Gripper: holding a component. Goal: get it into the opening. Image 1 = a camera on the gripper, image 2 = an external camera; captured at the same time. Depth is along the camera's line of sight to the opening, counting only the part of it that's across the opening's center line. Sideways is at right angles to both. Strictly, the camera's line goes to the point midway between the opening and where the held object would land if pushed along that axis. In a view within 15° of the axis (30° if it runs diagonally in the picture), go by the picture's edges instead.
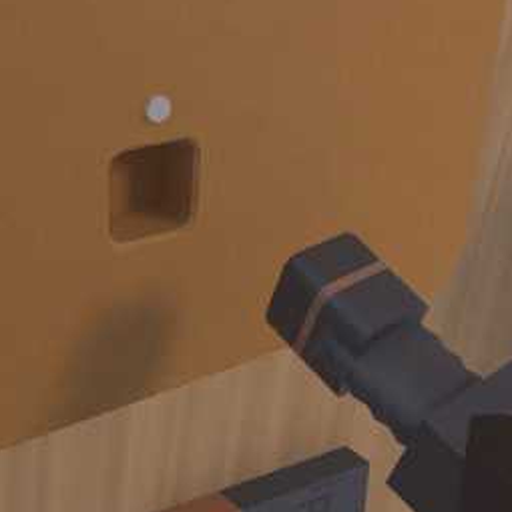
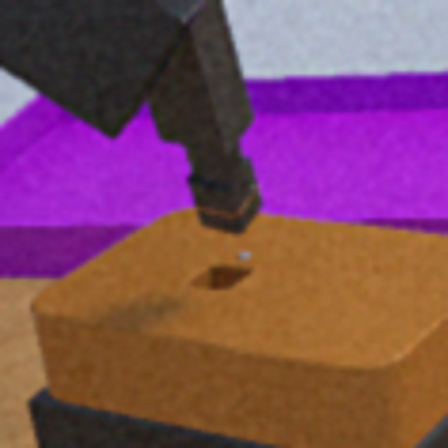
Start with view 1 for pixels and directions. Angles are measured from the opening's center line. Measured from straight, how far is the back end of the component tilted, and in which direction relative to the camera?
19°, away from the camera
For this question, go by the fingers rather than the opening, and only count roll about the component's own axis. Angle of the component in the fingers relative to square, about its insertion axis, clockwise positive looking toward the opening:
+20°
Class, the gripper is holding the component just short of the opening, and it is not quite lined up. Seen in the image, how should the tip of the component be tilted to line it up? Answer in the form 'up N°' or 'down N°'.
down 10°
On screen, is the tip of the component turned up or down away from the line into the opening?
up
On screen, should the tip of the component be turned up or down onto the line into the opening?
down
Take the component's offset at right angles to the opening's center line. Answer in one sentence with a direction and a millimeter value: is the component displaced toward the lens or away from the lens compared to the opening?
It is displaced 7.2 mm away from the lens.
